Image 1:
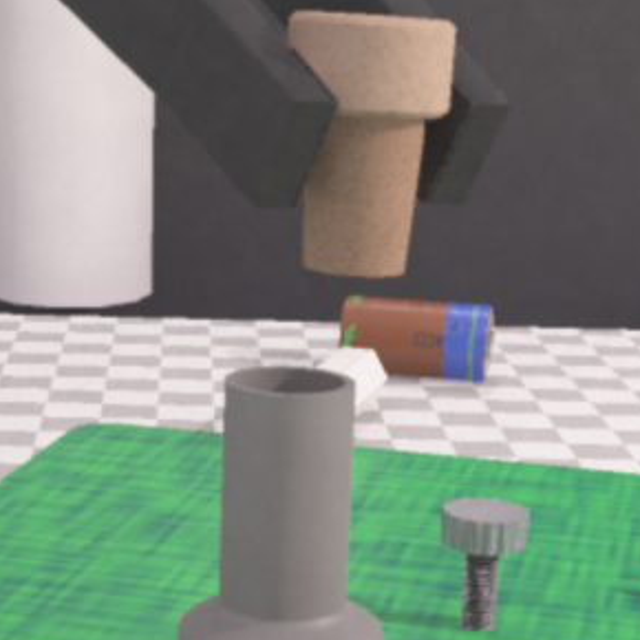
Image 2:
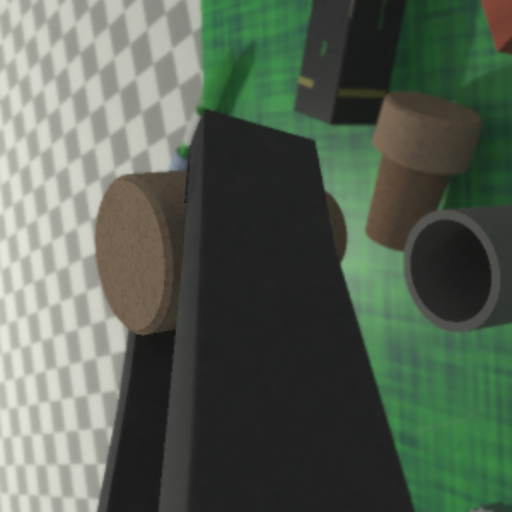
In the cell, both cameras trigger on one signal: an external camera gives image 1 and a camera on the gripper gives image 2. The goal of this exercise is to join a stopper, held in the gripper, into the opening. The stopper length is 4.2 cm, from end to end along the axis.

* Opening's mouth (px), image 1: [290, 380]
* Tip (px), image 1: [353, 268]
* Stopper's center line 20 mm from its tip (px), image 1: [362, 151]
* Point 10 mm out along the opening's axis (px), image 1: [292, 326]
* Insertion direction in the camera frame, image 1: [-0.03, 0.96, 0.29]
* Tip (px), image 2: [317, 231]
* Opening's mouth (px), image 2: [448, 270]
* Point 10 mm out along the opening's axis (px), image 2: [413, 275]
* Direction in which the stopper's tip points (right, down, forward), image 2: [0.87, -0.04, 0.49]
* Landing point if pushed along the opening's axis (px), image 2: [400, 224]
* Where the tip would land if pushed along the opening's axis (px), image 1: [347, 397]

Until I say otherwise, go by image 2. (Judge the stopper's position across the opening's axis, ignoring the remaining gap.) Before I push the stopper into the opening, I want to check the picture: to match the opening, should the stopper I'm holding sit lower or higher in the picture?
lower

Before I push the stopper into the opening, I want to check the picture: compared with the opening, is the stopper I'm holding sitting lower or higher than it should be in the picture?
higher

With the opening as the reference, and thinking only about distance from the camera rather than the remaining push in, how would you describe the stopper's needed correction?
Closer to the camera

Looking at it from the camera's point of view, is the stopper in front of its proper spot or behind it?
behind

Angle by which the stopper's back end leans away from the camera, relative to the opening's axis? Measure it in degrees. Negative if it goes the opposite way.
1

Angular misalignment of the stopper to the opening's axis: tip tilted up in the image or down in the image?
Up

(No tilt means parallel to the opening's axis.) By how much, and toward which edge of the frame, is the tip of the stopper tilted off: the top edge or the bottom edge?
2° toward the top edge
